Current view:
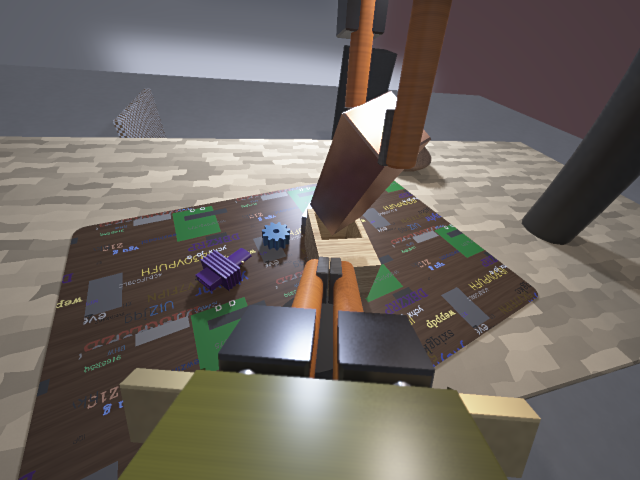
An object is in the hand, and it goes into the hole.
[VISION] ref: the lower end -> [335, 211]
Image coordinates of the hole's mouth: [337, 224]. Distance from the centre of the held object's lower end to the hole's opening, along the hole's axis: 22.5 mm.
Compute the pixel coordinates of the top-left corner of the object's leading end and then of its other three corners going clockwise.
[311, 205], [338, 189], [359, 216], [332, 234]
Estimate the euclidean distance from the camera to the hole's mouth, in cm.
27.3 cm
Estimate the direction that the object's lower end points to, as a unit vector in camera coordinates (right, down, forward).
[-0.19, 0.30, 0.94]
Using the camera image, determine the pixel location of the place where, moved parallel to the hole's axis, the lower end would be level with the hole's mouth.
[332, 227]
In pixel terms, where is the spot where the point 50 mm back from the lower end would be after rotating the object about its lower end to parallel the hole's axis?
[343, 165]
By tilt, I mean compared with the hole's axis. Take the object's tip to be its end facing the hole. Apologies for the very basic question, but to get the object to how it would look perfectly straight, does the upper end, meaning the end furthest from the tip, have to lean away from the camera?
Yes
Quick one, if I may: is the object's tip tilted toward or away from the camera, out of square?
Away
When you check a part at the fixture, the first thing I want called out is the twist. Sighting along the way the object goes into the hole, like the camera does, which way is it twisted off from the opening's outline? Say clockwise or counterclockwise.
counterclockwise
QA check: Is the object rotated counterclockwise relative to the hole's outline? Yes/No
Yes
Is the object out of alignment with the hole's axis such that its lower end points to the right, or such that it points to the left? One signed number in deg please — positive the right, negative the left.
-10
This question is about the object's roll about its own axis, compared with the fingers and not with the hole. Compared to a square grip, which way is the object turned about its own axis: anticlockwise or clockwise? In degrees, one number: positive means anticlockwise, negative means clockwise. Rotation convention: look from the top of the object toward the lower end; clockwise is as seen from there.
30
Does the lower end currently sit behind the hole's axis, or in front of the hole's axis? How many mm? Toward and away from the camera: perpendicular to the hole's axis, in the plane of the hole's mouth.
in front, 7.1 mm
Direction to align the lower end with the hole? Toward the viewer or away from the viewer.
away
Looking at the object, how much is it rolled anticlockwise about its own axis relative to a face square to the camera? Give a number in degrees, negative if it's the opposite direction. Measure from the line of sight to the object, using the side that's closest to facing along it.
-24
